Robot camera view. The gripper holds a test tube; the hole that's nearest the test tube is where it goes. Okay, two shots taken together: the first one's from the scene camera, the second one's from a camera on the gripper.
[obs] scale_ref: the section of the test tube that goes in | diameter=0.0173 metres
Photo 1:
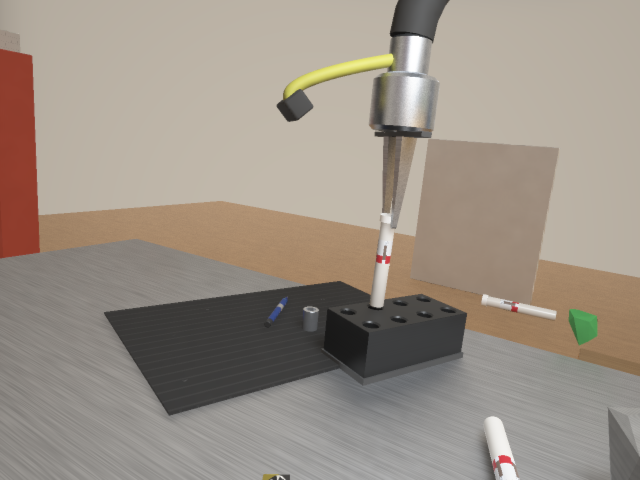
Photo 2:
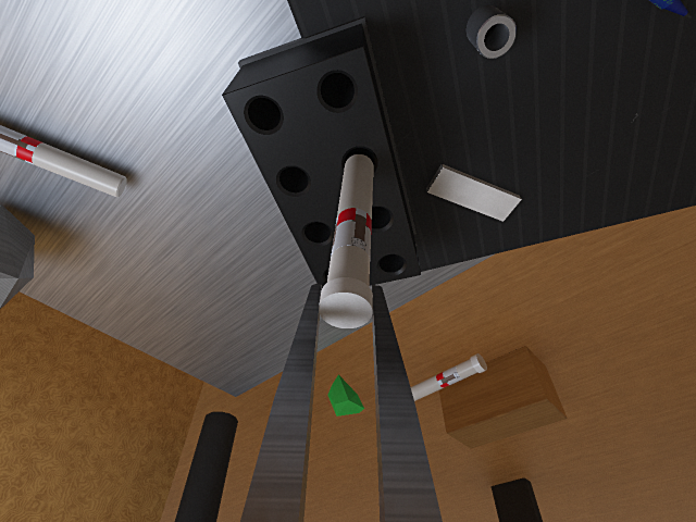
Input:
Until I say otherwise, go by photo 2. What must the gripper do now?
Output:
Swing the test tube's rear end 3° right, pivoting on its tip. Shift the test tube 1.1 mm to the near side. Then guide it straight in.
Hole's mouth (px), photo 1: [375, 307]
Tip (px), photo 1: [376, 305]
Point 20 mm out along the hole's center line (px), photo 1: [377, 291]
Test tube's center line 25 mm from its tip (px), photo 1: [379, 286]
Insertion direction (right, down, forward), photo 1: [-0.09, 0.98, 0.20]
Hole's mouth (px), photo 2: [359, 163]
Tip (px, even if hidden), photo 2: [359, 166]
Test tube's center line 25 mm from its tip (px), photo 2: [357, 188]
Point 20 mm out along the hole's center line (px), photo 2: [360, 180]
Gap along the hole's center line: 2.4 mm
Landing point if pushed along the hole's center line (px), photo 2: [359, 165]
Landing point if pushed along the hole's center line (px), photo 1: [376, 307]
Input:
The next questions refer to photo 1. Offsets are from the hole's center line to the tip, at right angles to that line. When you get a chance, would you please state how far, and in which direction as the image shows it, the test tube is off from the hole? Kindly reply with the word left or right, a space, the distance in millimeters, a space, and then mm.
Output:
right 1.1 mm
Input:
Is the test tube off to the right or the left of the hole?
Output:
It's off to the right.
